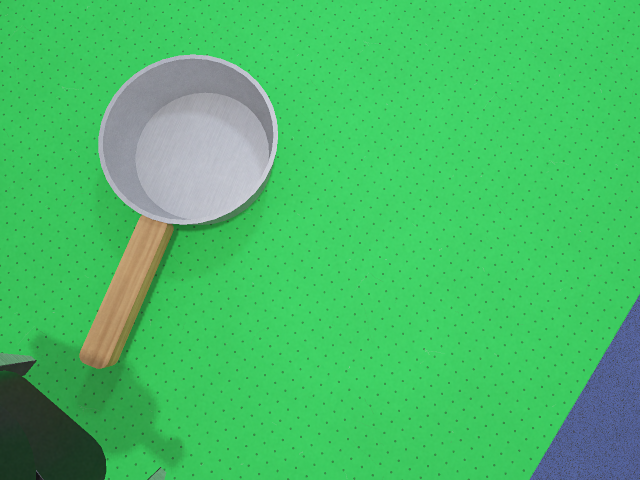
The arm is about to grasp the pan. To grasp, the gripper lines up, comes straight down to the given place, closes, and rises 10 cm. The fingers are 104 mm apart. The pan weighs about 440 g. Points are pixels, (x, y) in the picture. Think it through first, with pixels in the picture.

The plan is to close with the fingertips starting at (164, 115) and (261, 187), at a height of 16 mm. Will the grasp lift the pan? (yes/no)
Way in: a finger hits the pan at (262, 173).
Answer: no
